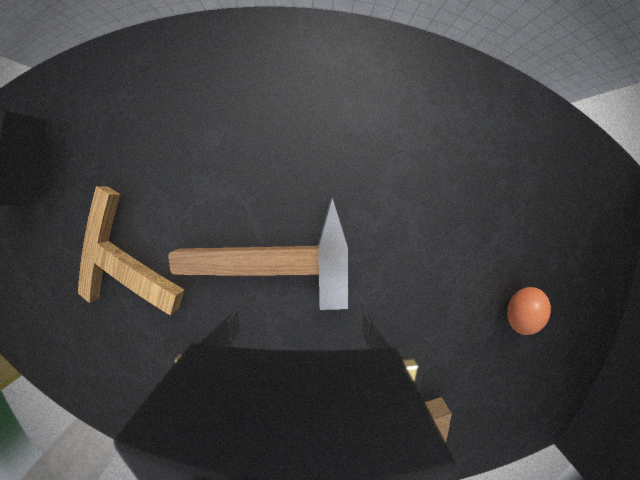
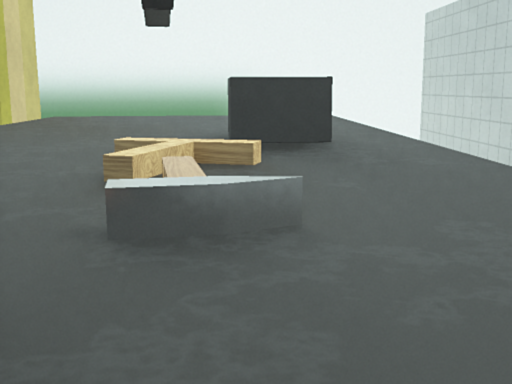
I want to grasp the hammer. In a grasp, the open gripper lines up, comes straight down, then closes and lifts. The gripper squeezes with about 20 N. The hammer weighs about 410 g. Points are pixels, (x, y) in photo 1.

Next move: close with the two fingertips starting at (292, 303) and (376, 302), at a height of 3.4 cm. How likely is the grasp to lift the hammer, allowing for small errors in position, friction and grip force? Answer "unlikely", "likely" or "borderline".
unlikely
